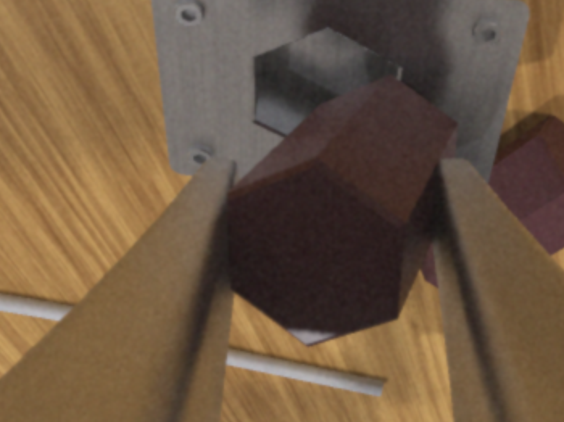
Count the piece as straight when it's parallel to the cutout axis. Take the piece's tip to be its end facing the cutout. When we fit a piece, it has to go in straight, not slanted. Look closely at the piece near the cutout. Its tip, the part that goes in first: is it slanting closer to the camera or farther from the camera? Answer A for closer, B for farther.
B
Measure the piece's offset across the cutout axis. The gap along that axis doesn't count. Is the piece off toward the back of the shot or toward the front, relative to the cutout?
Toward the back
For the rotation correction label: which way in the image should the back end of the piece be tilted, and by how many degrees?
Right, 14°
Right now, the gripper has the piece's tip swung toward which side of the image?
Right
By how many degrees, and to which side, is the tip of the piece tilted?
14° to the right
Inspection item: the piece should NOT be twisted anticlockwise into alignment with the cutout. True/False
True
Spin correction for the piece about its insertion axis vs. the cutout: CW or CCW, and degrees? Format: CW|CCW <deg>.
CW 4
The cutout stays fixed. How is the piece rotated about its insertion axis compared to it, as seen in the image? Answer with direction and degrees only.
counterclockwise 4 degrees
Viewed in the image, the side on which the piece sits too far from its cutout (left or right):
Right
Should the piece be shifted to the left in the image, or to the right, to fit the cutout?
It should be shifted to the left.
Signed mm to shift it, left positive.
9.9 mm
